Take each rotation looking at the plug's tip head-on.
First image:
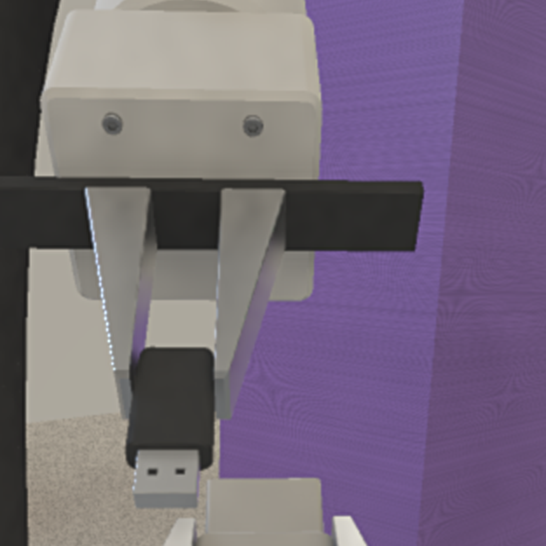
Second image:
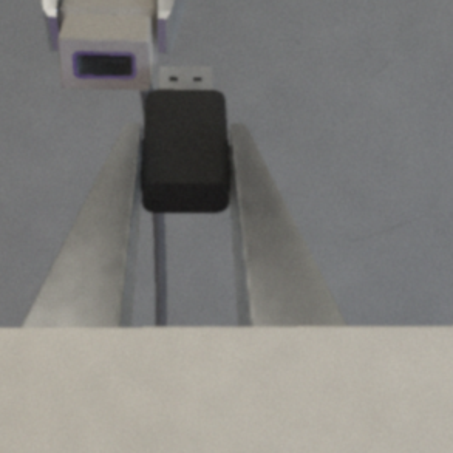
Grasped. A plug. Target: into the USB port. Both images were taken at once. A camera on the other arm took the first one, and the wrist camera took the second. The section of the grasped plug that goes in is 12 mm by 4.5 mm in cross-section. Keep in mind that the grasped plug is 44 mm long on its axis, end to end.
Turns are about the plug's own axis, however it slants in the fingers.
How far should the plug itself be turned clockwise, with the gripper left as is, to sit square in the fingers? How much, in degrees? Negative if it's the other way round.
0
